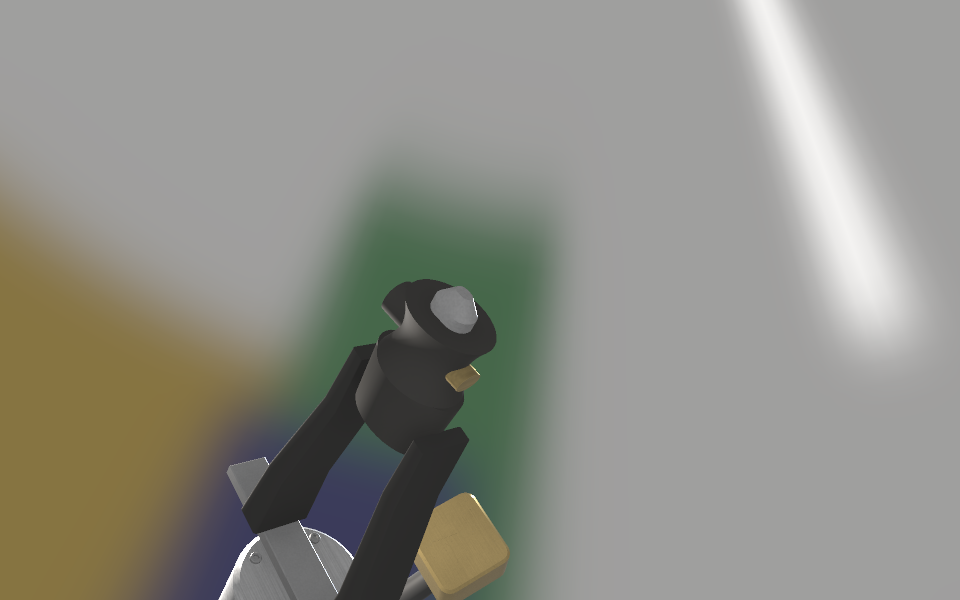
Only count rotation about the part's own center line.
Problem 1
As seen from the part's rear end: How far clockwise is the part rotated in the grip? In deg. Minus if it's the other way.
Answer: 9

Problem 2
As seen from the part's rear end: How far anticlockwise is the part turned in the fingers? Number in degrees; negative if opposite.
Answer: -9

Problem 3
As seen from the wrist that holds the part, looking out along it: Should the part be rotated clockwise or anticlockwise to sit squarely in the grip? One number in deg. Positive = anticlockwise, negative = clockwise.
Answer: 9
